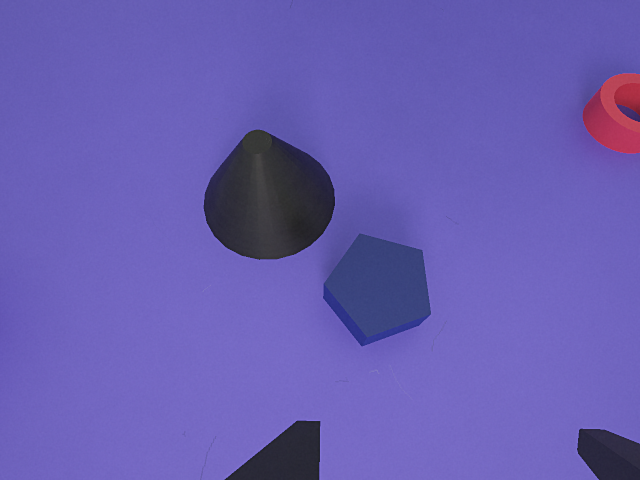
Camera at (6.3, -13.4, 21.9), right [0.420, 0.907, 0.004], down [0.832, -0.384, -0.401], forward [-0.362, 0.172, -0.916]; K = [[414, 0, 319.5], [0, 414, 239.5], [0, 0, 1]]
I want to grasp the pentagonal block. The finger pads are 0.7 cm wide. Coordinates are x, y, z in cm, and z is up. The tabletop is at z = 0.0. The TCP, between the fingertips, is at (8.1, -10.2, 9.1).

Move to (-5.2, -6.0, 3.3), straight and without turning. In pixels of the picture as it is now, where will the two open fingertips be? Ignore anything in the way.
(286, 148) and (419, 151)

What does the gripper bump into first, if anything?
The plastic cone

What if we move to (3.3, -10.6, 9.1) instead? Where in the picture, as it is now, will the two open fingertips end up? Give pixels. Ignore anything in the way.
(247, 287) and (472, 293)
